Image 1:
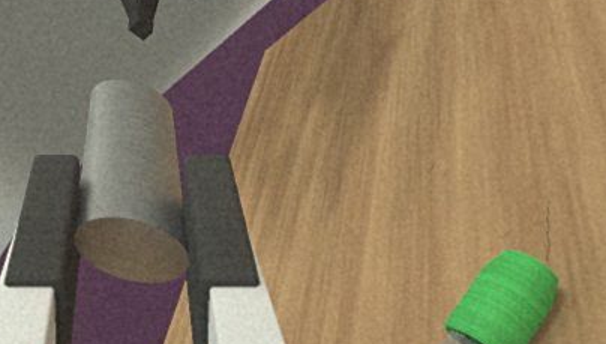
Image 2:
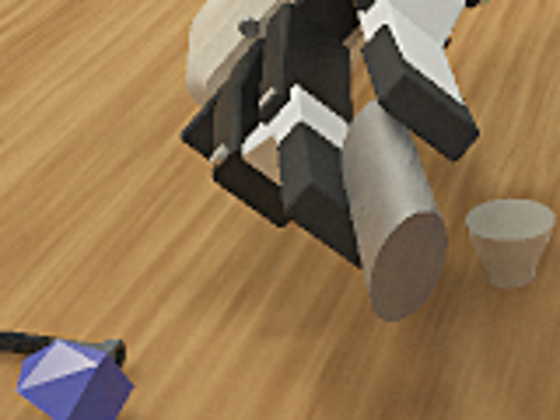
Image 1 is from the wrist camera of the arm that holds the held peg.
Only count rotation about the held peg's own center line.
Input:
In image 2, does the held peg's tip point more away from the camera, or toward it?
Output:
toward
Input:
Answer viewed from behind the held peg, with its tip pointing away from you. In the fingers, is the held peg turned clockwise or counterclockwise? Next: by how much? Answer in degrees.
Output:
clockwise, 19°
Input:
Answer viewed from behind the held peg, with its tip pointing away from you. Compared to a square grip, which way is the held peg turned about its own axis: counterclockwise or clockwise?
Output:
clockwise
